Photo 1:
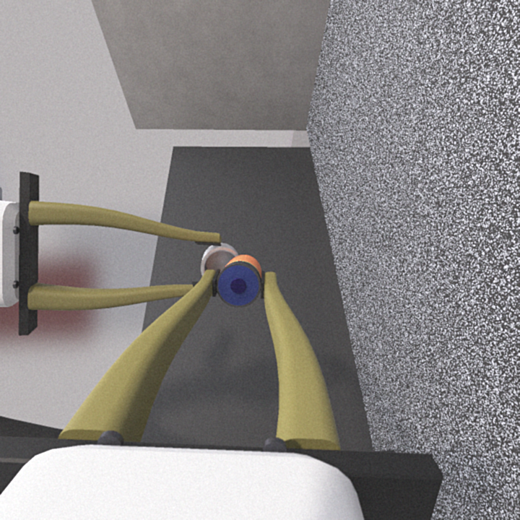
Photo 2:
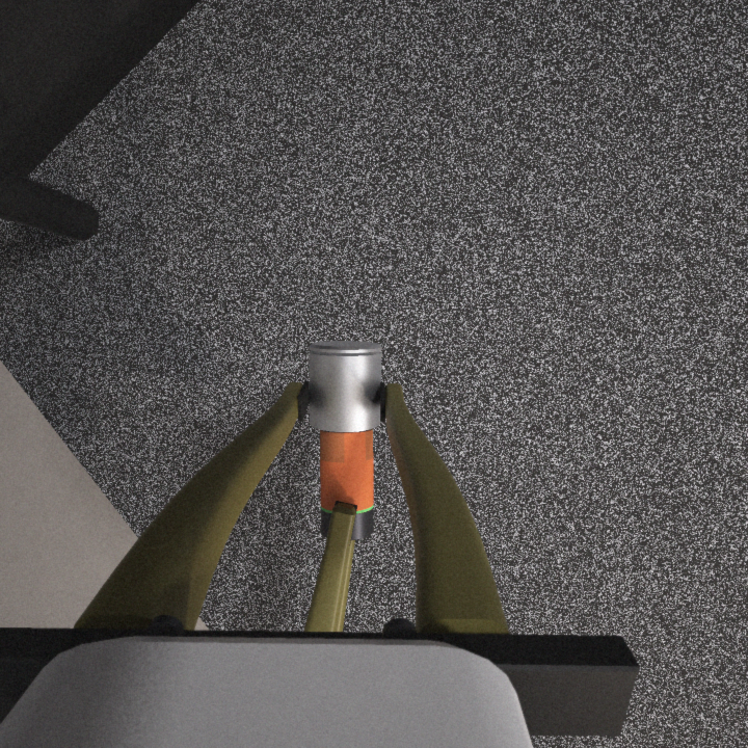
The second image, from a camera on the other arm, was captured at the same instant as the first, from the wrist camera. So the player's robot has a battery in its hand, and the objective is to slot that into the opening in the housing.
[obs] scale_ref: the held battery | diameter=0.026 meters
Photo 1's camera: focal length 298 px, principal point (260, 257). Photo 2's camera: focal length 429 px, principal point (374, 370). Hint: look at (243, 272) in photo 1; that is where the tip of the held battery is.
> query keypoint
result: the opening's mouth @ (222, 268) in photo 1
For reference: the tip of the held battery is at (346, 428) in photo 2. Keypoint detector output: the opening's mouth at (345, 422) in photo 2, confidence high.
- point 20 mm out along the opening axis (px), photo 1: (222, 273)
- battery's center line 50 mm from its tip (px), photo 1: (238, 285)
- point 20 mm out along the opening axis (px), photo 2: (345, 464)
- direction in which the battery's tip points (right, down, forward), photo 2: [-0.01, -1.00, 0.01]
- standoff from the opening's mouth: 7.8 mm
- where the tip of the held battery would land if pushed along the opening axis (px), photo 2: (346, 413)
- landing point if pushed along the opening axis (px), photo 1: (242, 270)
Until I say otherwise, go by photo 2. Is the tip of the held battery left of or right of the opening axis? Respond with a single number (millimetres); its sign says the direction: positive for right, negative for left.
+0.7
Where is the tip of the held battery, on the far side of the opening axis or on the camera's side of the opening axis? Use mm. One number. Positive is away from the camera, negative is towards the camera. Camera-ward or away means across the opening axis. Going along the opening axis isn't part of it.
+16.0
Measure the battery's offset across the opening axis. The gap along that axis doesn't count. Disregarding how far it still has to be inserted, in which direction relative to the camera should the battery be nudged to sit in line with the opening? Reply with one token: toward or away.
toward
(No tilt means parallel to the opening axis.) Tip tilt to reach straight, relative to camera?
9° toward the camera.
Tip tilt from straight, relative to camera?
9° away from the camera.
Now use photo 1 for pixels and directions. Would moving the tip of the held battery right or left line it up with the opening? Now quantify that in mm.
left, 15.9 mm
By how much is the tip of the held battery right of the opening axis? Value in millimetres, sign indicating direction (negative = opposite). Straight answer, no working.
+15.9
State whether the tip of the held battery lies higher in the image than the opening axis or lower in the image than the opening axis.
lower
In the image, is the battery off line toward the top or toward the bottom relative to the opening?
Toward the bottom
